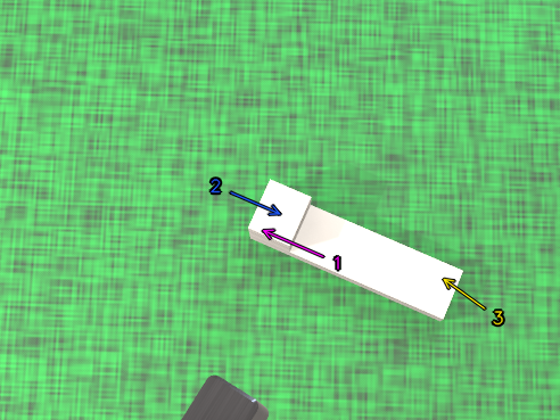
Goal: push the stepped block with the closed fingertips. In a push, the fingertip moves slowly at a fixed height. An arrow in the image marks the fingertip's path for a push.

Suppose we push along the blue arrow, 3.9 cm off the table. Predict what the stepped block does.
It slides along with almost no turn.
